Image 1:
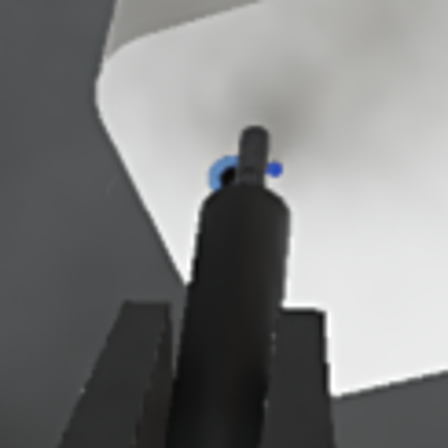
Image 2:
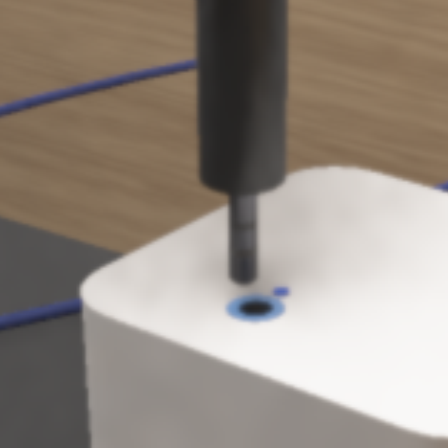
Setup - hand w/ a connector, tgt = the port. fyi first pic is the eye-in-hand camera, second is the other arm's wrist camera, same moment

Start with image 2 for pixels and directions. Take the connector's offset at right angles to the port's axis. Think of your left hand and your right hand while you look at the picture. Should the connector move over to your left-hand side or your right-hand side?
It should move over to the right-hand side.
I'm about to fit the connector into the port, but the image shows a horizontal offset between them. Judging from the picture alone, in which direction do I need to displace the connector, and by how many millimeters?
Right, 1 mm.
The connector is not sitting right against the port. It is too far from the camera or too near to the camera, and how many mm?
Too far from the camera, by 7 mm.
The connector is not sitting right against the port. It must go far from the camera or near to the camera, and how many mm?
Near to the camera, by 7 mm.
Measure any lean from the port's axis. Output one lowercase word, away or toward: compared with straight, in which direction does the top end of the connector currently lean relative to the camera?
toward
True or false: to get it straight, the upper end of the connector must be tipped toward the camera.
False
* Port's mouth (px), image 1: (236, 178)
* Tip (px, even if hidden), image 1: (255, 134)
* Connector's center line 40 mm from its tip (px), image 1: (223, 403)
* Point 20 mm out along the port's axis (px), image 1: (226, 291)
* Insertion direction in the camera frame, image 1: [0.01, -0.71, 0.70]
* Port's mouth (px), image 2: (255, 308)
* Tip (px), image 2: (243, 280)
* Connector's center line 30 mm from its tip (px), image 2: (241, 45)
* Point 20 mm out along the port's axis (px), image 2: (253, 145)
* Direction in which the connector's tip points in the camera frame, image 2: [-0.02, 0.86, 0.51]
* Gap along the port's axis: 0 mm
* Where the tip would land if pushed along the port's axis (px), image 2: (243, 282)
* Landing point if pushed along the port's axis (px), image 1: (255, 133)
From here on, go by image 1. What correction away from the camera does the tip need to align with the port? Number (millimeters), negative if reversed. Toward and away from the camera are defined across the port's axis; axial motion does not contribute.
7
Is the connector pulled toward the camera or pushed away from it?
pulled
